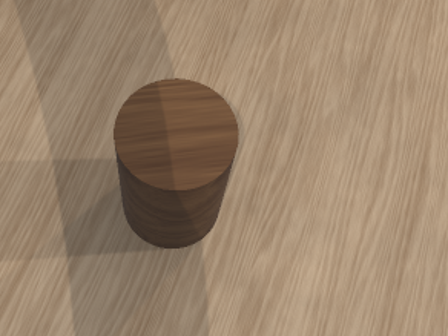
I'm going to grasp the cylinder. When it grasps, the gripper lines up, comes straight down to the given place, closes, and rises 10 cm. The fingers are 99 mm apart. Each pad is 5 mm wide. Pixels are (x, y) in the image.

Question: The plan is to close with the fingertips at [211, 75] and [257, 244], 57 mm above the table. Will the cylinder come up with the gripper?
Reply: No
